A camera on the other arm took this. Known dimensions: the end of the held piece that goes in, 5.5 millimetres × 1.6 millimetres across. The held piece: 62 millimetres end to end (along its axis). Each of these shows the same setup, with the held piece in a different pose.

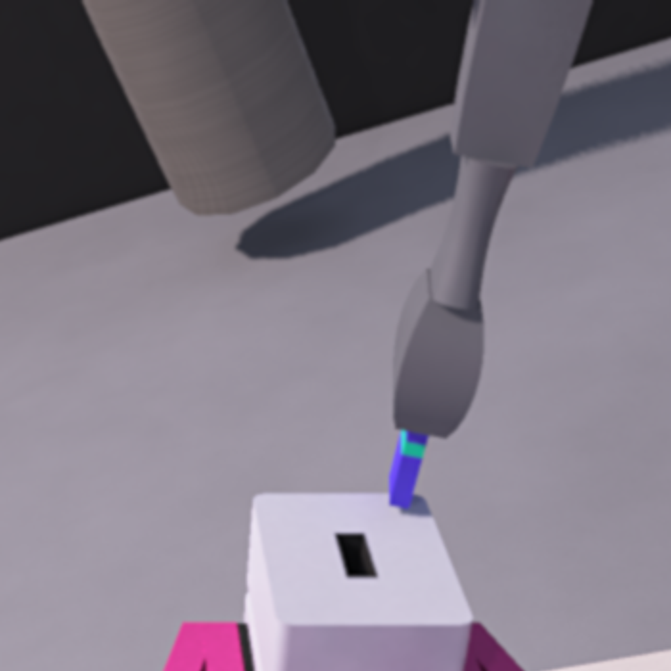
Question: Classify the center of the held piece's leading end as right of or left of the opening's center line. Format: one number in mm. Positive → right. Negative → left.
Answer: 2.7

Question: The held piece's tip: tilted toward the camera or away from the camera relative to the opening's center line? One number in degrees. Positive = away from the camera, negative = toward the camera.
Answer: -6

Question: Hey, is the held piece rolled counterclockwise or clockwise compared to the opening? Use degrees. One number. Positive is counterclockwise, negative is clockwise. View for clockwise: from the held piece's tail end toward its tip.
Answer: -12

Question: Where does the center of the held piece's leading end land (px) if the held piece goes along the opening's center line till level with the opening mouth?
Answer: (397, 499)

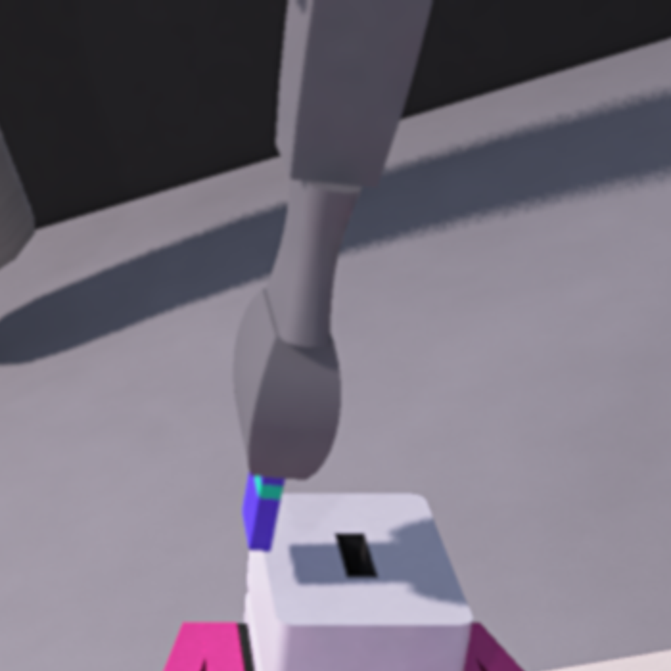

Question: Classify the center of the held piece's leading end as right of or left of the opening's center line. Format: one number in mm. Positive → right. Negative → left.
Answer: -7.6

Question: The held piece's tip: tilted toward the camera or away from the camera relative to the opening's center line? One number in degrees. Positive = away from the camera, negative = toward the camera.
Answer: -1

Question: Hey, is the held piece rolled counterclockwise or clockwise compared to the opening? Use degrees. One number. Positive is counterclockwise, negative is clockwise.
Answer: 0

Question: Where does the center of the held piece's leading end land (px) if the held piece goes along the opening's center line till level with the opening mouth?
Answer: (253, 565)

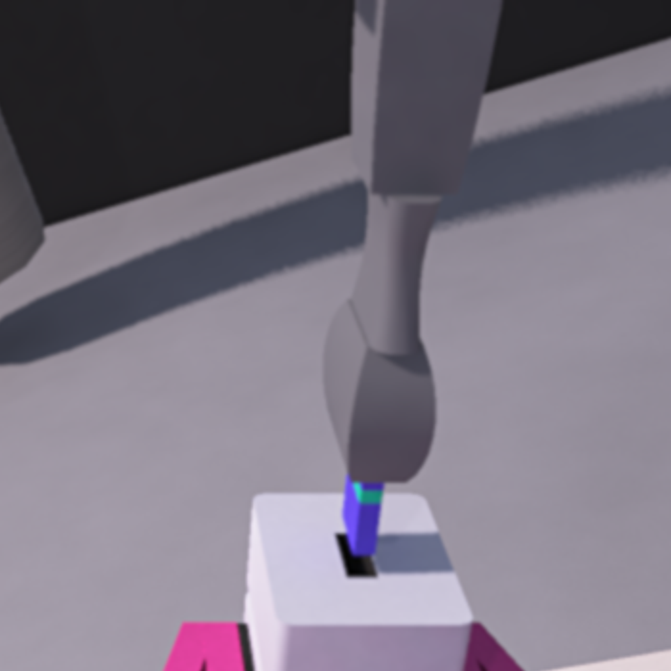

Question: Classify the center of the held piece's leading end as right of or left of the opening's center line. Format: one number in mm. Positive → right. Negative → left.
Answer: 0.0

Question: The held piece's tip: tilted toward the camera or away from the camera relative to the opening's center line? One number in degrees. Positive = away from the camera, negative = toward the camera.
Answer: 0

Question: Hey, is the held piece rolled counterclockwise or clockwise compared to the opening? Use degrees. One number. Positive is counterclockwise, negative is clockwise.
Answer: 0

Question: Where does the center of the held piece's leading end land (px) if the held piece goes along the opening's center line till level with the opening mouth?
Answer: (355, 554)
